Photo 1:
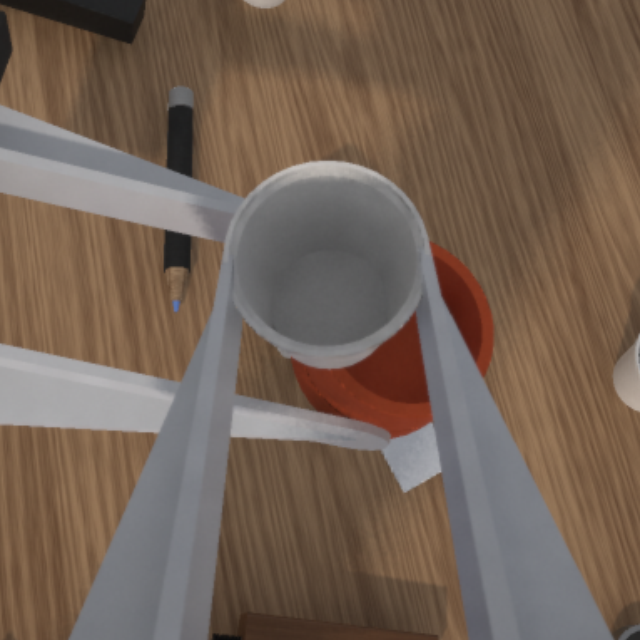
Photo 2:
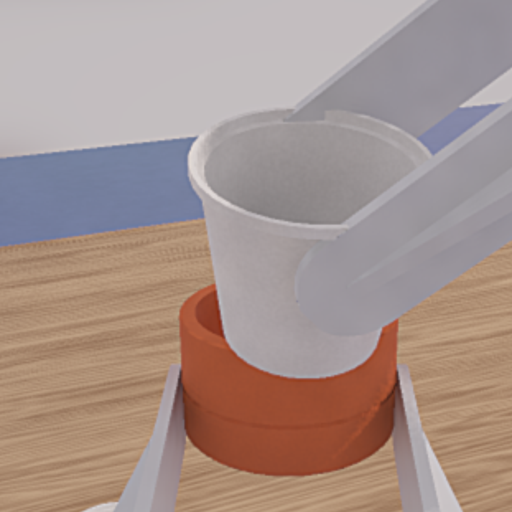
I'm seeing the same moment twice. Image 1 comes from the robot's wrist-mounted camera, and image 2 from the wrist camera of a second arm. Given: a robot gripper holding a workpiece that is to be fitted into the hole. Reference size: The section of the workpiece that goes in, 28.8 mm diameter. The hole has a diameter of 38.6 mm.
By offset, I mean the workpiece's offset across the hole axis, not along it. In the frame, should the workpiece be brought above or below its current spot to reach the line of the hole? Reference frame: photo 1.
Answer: Below
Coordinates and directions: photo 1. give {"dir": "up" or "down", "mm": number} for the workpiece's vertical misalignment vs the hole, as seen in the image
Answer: {"dir": "up", "mm": 0.9}
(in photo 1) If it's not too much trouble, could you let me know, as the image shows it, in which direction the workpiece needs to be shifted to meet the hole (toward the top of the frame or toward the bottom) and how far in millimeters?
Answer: Toward the bottom of the frame, 0.9 mm
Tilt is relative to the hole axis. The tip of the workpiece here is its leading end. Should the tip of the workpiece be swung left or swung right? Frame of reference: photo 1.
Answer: It should be swung left.
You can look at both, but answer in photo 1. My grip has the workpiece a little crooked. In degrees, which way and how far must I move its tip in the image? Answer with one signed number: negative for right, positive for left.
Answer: 15°
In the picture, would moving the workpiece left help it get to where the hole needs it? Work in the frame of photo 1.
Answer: No
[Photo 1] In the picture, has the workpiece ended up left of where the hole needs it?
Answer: Yes
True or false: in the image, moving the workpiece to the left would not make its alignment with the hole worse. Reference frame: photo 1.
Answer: False
